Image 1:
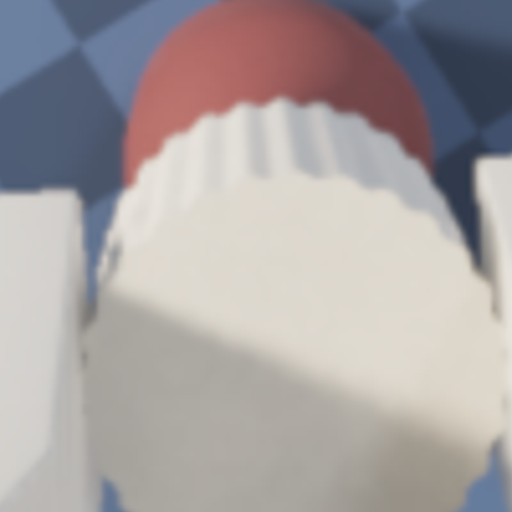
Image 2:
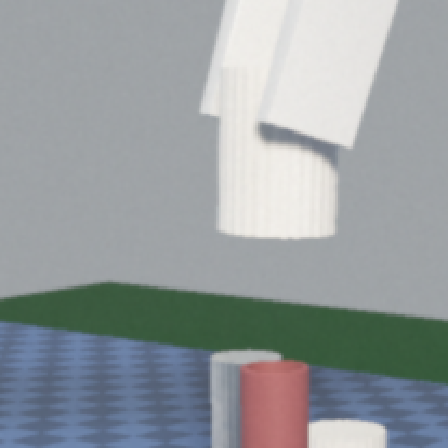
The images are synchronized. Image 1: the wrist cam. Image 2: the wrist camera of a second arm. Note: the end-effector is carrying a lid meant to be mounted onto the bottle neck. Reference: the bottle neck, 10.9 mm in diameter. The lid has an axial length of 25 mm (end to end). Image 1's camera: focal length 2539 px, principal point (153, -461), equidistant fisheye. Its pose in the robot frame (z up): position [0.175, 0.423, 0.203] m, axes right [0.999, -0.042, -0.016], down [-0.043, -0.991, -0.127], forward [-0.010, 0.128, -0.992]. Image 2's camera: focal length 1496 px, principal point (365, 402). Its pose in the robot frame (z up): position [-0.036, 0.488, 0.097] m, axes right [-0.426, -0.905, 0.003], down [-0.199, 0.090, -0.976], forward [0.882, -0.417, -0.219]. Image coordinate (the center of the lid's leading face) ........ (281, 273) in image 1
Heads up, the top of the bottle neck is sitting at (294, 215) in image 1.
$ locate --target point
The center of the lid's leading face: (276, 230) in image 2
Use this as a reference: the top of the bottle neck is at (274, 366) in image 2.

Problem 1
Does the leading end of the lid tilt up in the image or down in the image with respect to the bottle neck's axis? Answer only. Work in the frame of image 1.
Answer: up
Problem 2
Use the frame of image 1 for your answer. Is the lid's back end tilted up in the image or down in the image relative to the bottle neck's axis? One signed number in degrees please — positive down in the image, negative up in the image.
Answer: 2
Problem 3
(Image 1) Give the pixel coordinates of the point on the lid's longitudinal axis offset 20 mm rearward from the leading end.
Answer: (291, 359)
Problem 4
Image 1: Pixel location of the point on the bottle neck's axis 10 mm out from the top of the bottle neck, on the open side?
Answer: (301, 239)
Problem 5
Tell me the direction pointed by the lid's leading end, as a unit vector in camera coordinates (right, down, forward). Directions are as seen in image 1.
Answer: [0.03, 0.10, 0.99]
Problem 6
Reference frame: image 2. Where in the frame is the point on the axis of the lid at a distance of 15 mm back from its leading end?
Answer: (279, 132)
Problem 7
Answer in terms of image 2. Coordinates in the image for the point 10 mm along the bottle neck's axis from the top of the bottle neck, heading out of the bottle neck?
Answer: (274, 304)
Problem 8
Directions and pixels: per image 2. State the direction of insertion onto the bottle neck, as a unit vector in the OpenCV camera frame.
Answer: [0.00, 0.98, 0.22]
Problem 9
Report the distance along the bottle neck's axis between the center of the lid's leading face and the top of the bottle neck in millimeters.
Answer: 21.7 mm
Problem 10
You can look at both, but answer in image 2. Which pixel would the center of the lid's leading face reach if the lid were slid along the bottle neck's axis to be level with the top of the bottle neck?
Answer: (278, 368)
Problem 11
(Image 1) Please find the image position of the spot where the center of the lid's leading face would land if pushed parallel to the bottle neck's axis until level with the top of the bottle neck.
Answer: (269, 215)
